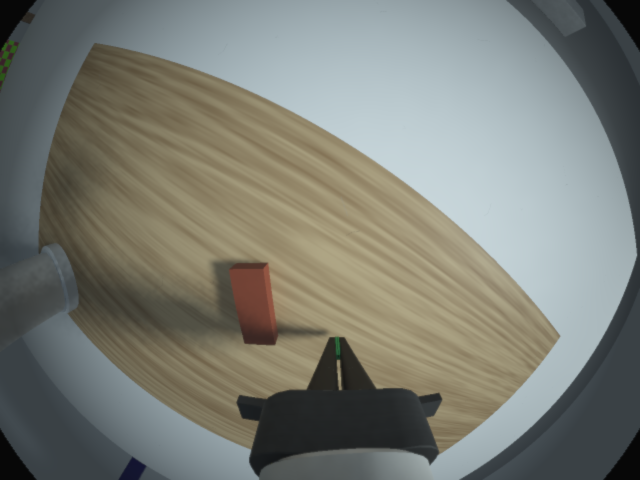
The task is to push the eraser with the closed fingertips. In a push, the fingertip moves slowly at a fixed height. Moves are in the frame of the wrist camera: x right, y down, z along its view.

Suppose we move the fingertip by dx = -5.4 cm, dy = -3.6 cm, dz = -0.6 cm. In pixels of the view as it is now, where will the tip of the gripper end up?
(253, 290)

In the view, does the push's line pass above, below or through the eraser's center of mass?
Above it

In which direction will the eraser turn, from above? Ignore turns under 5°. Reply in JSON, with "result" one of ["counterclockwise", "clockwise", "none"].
{"result": "counterclockwise"}
